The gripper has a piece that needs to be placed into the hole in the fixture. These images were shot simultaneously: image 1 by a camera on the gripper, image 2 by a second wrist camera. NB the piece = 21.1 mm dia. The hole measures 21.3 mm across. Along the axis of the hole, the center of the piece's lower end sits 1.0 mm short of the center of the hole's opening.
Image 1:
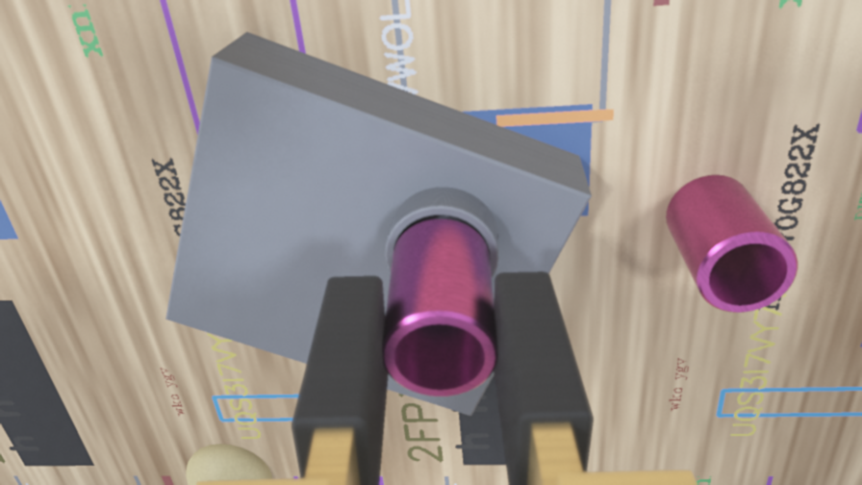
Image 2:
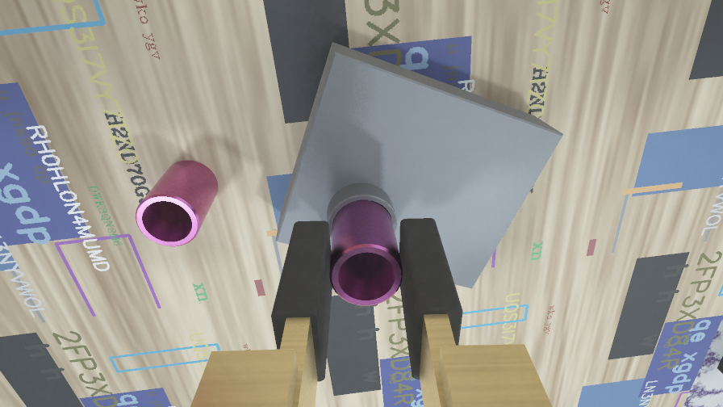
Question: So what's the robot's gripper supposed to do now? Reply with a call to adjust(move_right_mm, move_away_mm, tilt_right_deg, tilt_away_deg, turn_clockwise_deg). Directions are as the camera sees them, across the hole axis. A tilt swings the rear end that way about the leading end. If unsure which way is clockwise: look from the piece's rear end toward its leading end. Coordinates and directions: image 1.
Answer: adjust(0.0, 0.0, -3, -4, 0)
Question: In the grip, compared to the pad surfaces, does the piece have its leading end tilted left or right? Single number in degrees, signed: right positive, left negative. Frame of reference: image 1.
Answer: 1.6
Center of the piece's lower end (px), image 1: (441, 260)
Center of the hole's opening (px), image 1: (441, 257)
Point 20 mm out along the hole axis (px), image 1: (435, 311)
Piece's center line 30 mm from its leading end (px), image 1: (439, 357)
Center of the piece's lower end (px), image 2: (362, 227)
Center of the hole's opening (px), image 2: (362, 226)
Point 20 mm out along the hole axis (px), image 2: (368, 260)
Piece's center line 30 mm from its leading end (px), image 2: (366, 276)
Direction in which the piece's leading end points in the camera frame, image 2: [-0.03, -0.41, 0.91]
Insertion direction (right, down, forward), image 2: [-0.09, -0.47, 0.88]
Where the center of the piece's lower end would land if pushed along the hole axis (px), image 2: (362, 226)
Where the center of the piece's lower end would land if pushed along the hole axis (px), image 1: (441, 257)
